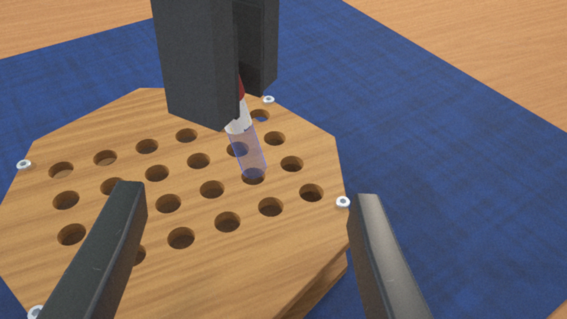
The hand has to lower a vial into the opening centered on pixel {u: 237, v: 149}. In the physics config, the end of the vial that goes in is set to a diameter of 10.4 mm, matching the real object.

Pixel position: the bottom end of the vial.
(255, 170)
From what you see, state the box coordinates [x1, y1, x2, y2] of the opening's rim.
[226, 141, 249, 157]
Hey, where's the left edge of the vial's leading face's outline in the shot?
(244, 172)
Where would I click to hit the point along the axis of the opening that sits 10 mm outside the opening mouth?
(236, 134)
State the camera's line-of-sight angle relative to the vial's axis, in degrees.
45.8°
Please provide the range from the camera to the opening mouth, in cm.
23.9 cm
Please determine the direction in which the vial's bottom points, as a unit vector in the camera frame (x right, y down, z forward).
[0.20, 0.69, 0.69]
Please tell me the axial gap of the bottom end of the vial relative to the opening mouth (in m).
0.0287 m
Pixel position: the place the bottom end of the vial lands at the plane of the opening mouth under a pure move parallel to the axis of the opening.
(256, 213)
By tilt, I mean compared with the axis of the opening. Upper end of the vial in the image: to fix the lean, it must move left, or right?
right
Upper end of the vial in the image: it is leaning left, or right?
left
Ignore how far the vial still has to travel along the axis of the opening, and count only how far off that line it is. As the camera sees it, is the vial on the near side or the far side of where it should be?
the near side
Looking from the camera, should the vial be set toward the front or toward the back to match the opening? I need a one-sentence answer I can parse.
It should be set toward the back.
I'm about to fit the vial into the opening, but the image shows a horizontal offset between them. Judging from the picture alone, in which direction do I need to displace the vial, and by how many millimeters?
Left, 7.4 mm.
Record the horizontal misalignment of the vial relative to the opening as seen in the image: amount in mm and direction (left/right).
7.4 mm right
